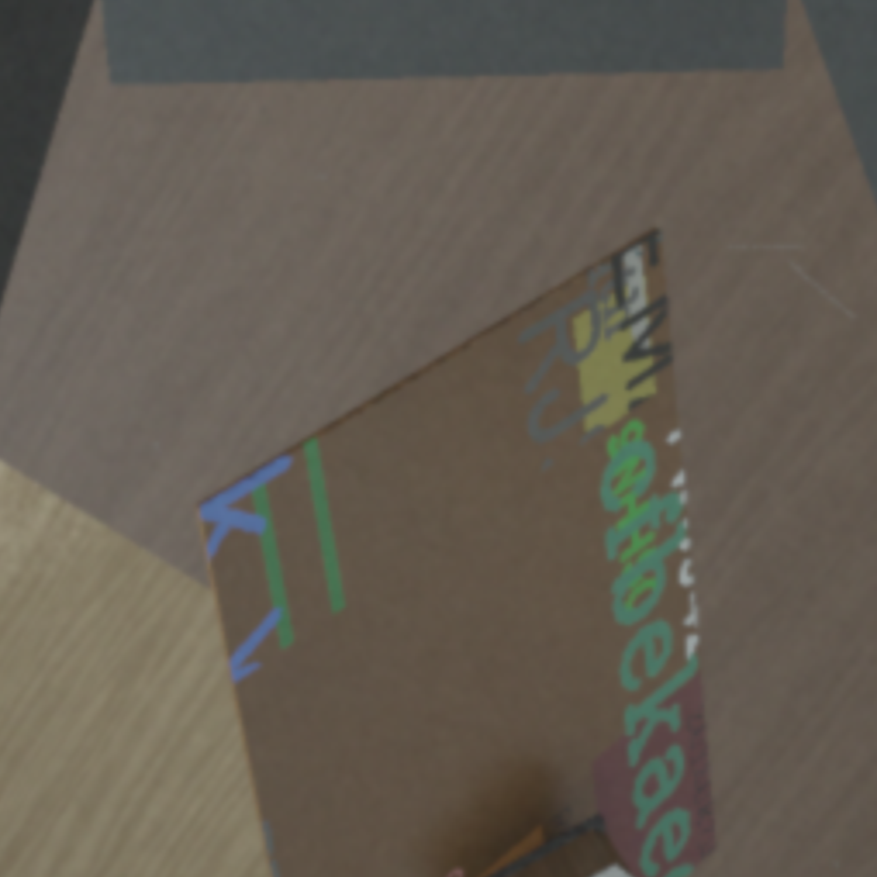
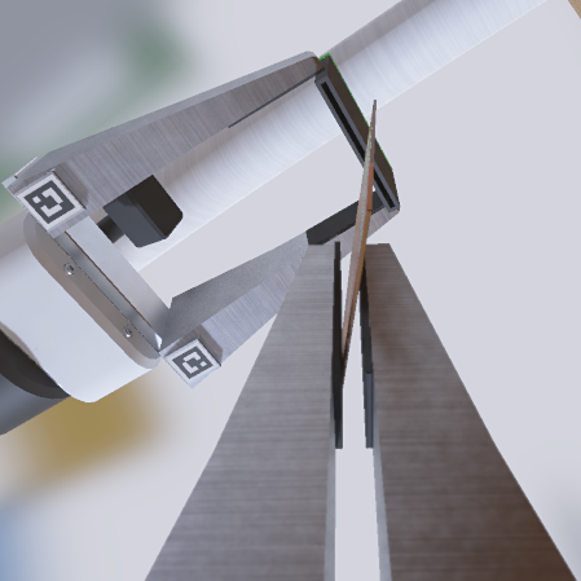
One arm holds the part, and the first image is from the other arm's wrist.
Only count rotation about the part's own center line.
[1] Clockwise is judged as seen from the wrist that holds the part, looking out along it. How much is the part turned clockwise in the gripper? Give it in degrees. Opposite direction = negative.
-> 9
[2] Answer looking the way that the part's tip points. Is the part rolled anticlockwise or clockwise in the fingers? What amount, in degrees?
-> Clockwise, 9 degrees
